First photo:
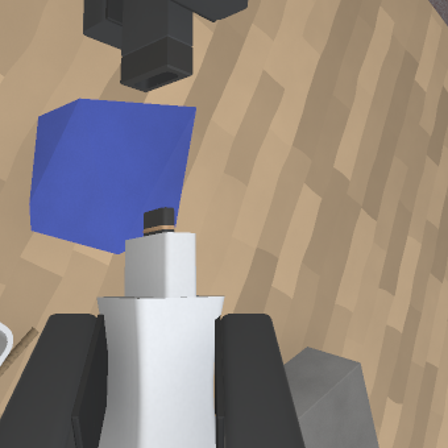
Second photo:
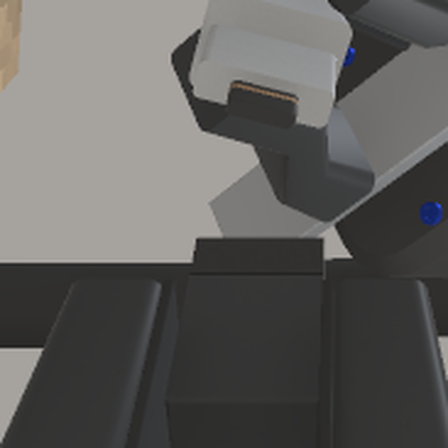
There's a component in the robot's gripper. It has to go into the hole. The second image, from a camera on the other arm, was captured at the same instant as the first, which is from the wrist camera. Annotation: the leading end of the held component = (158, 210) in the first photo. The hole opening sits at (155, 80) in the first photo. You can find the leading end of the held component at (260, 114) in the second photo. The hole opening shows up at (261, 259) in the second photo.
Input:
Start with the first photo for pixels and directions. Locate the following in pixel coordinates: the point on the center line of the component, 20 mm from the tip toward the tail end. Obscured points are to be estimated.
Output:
(158, 312)
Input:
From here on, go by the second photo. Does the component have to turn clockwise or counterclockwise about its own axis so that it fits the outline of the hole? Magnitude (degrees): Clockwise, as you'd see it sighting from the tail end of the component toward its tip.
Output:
16 degrees clockwise
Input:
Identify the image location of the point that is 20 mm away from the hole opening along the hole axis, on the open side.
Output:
(271, 160)
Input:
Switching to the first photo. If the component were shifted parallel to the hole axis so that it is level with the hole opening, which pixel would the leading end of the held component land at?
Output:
(160, 86)
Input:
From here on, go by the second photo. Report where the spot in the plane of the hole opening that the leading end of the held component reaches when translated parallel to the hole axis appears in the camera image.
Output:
(244, 238)
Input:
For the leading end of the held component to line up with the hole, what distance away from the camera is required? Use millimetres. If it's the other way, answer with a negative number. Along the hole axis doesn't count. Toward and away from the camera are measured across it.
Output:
2.8
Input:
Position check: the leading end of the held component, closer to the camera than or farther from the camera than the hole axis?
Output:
Closer
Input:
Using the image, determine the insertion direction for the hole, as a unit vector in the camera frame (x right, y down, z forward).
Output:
[0.00, 0.43, -0.90]
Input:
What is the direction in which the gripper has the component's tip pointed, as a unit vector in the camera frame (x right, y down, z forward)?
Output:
[-0.01, 0.44, -0.90]
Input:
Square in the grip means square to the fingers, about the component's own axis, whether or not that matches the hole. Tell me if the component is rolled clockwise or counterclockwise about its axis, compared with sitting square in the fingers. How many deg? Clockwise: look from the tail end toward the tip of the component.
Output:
31 degrees clockwise
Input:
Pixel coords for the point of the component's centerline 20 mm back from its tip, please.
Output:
(271, 46)
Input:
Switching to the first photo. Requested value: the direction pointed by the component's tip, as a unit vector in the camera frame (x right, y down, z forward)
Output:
[-0.02, -0.97, 0.25]
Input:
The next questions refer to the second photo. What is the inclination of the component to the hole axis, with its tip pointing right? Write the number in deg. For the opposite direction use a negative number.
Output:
-1
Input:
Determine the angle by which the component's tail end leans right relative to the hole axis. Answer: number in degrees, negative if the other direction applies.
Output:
1
